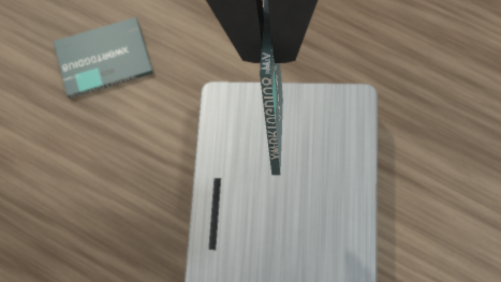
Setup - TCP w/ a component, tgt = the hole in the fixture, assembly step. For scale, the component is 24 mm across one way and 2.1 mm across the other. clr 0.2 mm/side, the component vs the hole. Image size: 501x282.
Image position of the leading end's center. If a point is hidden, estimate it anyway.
(277, 136)
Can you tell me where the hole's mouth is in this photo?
(214, 213)
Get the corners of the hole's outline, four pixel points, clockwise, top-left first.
(213, 178), (221, 178), (216, 250), (208, 249)
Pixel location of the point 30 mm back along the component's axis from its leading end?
(268, 37)
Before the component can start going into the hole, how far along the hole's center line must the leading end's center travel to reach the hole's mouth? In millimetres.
39.1 mm
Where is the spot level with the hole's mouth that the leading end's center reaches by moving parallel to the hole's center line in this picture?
(288, 196)
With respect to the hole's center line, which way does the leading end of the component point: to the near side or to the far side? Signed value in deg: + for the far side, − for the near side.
-11
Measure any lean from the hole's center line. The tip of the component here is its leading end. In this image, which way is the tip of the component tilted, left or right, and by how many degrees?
Left, 5 degrees
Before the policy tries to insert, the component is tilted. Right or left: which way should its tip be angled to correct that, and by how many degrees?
Right, 5 degrees
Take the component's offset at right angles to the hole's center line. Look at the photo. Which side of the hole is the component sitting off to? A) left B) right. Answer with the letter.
B
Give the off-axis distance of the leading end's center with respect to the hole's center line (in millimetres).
23.9 mm
